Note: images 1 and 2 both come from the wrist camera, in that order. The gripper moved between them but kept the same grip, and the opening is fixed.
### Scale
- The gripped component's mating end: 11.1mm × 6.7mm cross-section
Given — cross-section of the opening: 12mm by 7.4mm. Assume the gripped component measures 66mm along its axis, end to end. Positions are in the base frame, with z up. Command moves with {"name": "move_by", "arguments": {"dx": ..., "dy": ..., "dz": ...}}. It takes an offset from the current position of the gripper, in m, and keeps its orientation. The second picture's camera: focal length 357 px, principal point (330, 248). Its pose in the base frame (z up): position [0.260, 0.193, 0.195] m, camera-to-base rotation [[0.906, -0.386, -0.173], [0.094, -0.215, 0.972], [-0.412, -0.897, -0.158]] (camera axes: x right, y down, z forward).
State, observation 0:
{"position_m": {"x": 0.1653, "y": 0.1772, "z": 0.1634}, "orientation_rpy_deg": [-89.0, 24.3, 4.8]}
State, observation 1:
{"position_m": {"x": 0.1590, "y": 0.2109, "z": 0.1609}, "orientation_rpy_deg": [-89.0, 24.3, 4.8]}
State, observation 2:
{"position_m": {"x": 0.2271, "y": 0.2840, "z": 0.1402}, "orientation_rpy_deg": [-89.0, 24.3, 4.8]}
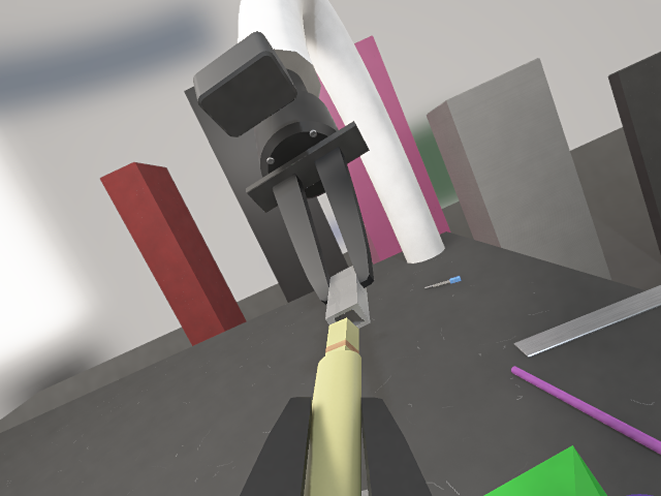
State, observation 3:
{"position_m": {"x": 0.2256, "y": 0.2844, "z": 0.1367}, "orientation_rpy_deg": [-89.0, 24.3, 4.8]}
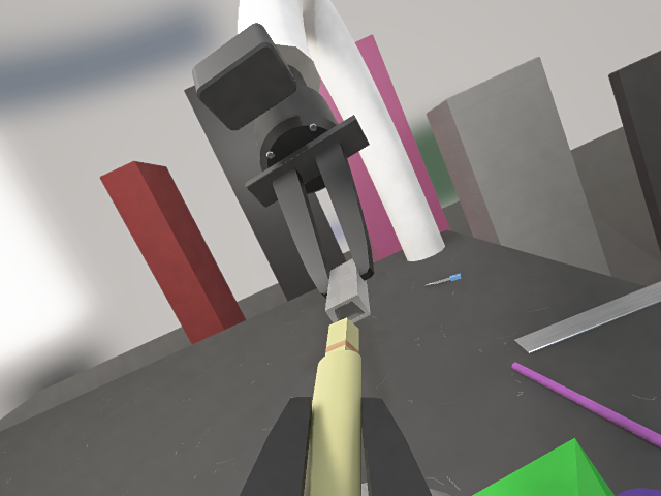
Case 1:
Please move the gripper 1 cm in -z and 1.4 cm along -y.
{"name": "move_by", "arguments": {"dx": 0.0000, "dy": -0.0140, "dz": -0.0100}}
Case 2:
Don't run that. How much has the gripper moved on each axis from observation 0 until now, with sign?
{"x": 0.0603, "y": 0.1072, "z": -0.0267}
